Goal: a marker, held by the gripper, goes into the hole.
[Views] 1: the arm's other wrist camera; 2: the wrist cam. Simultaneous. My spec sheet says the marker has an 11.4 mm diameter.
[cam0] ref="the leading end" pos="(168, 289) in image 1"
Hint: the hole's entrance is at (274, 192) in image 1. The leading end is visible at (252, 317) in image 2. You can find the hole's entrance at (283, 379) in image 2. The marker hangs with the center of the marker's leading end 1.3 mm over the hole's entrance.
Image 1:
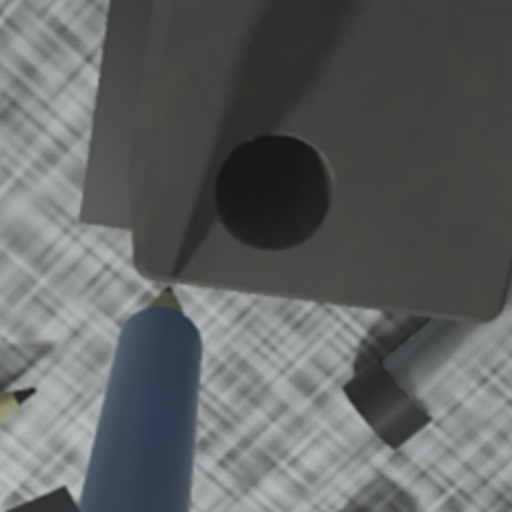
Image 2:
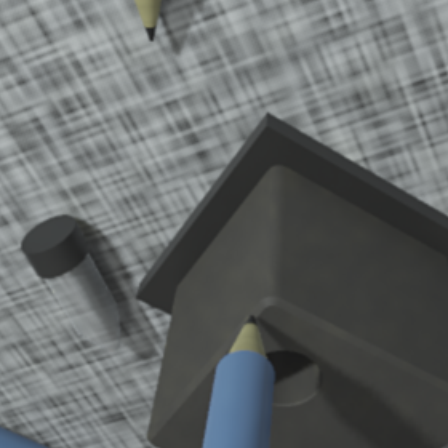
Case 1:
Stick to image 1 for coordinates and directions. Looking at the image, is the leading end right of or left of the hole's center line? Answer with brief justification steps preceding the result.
Leading end at (168, 289), hole at (274, 192)
Gap along the axis ≈ 1.3 mm
Pushed straight in, it lands at (168, 286)
Its miss has a component of 129.2 px left
Scale that way ≈ 6.74 px/mm
Offset = 129.2 / 6.74 = 19.2 mm
Final answer: left
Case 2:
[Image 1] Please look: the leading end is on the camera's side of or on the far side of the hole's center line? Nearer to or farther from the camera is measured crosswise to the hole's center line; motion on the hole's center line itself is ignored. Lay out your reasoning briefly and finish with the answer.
Image 1: leading end at (168, 289), hole at (274, 192)
Image 2: leading end at (252, 317), hole at (283, 379)
Let g be the gap along the axis, d the offset away from image 1's camera, and s the offset to the right in image 1
s ≈ -19.2 mm
In image 1 it looks 5.4 mm out along the axis: 0.3 g + 0.94 d + 0.19 s = 5.4
In image 2 it looks -12.4 mm out along the axis: 0.74 g - 0.07 d + 0.66 s = -12.4
Solving: g = 1.2 mm, d = 9.2 mm
Final answer: far side
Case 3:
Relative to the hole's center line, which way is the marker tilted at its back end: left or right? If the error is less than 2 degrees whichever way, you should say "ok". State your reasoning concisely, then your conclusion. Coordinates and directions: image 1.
Leading end at (168, 289)
50 mm back along its center line: (138, 482)
If it were straight, that would be at (192, 454)
The difference has a component of 61.3 px left
At about 9.37 px/mm, that's 61.3 / 9.37 = 6.5 mm
Its back end leans asin(6.5 / 50) = 7° that way, so its leading end points right
Final answer: left
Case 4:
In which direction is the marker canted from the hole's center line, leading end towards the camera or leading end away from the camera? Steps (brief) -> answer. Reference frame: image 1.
Leading end at (168, 289)
50 mm back along its center line: (138, 482)
If it were straight, that would be at (192, 454)
The difference has a component of 14.0 px away from the camera
At about 8.56 px/mm, that's 14.0 / 8.56 = 1.6 mm
Its back end leans asin(1.6 / 50) = 2° that way, so its leading end points towards the camera
Final answer: towards
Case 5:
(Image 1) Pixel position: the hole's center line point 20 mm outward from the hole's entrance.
(296, 232)
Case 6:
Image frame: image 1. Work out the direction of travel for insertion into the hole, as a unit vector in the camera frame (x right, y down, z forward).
[0.00, -0.25, 0.97]
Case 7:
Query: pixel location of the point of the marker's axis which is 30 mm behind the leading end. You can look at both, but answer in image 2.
(239, 419)
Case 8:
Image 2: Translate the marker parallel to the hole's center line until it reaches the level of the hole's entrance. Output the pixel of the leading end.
(252, 312)
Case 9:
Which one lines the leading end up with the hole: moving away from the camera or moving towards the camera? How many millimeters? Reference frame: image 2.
away, 19.8 mm
